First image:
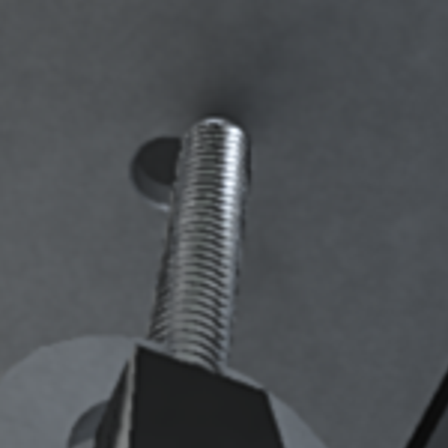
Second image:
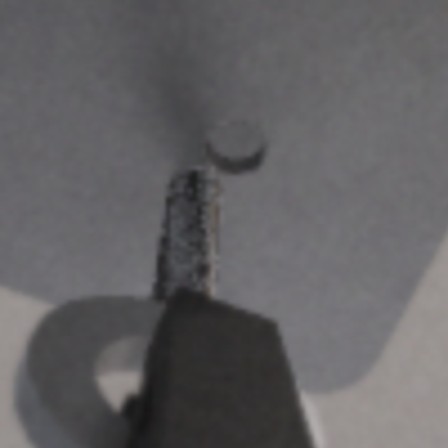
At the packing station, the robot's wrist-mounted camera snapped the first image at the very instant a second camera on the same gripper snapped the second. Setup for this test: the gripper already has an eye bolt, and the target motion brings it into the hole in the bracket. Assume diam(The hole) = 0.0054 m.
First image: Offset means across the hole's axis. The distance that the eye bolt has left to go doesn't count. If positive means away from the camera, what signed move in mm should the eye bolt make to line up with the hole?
+3.4 mm

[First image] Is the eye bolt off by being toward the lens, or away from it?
Toward the lens, 3.4 mm.

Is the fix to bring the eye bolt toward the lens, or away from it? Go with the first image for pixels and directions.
Away from the lens, 3.4 mm.

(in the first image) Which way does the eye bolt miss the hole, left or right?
right

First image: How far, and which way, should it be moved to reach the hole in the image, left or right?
3.0 mm left

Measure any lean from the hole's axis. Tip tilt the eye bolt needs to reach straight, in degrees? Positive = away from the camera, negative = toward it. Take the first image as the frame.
+4°
